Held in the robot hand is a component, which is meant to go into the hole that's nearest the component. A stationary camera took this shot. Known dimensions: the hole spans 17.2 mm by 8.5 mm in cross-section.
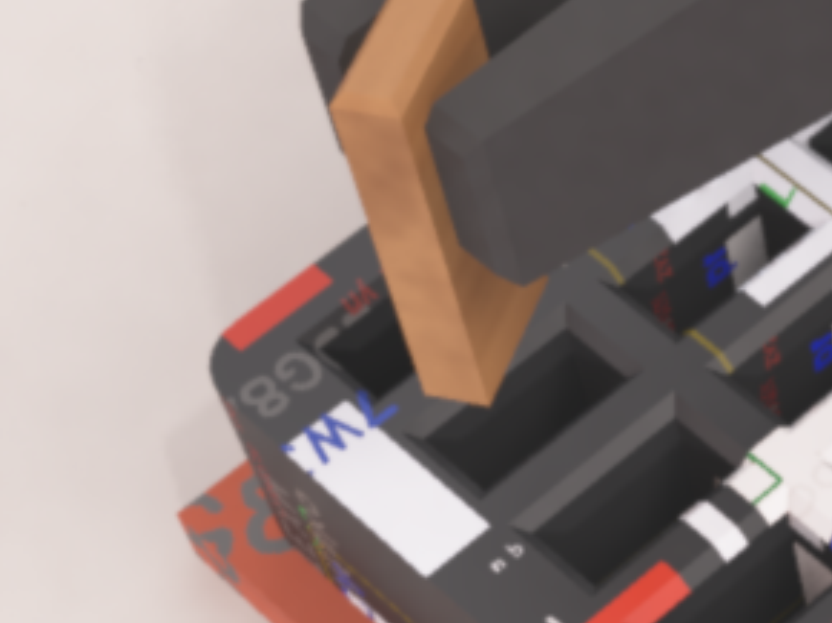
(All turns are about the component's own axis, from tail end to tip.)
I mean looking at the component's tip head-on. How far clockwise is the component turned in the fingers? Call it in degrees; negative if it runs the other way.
+29.5
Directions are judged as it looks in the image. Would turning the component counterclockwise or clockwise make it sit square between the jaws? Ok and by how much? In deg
Clockwise, 29.5°
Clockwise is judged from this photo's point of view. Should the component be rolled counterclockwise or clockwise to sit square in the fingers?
Clockwise
